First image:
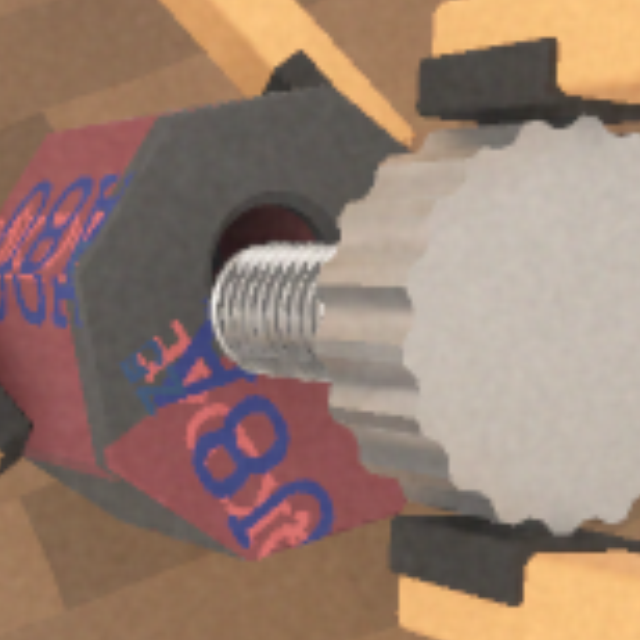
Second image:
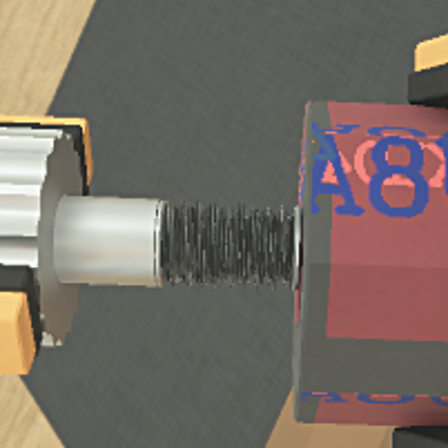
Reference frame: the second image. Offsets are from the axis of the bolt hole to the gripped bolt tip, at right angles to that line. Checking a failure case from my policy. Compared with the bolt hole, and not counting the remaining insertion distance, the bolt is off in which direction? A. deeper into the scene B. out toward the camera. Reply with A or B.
A
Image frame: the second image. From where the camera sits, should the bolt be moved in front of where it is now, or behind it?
in front
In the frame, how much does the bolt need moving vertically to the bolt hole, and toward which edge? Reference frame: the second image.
4.1 mm, toward the bottom edge
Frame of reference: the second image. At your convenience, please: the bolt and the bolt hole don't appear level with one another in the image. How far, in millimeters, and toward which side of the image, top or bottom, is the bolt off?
Toward the top, 4.1 mm
